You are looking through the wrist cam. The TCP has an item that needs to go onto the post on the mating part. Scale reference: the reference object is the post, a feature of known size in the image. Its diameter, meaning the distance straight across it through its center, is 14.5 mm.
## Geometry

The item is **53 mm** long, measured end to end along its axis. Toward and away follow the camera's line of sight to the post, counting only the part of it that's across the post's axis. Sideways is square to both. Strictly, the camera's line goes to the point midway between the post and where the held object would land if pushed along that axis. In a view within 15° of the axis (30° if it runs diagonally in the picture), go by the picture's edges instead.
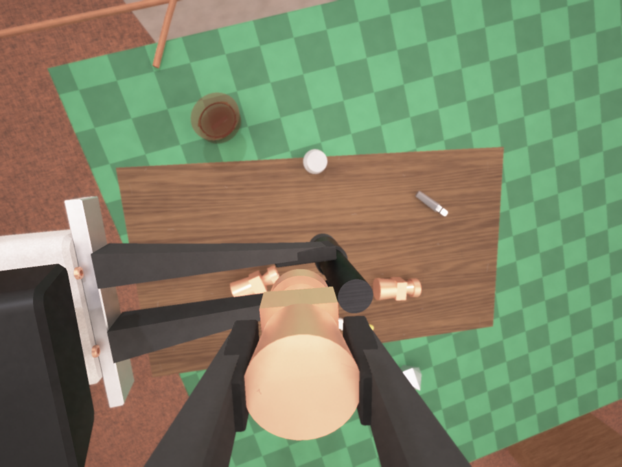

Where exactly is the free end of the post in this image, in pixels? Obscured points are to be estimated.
(355, 296)
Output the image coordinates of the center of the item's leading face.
(300, 297)
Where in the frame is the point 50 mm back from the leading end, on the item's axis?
(302, 379)
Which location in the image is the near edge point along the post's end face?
(348, 281)
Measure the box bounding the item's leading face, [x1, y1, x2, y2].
[270, 268, 329, 324]
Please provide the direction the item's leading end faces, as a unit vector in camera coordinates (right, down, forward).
[-0.04, -0.20, 0.98]
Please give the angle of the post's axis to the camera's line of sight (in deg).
27°
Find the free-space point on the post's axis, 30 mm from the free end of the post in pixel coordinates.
(380, 333)
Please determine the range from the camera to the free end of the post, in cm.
13.4 cm
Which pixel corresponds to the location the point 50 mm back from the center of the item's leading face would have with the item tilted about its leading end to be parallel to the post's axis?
(319, 378)
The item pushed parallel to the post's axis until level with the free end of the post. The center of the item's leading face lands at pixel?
(299, 296)
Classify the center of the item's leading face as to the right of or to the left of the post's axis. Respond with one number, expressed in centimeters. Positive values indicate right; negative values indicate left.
-2.00
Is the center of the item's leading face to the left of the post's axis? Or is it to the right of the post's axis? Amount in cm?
left, 2.00 cm
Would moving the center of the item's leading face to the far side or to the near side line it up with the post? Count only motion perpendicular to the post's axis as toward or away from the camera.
far side
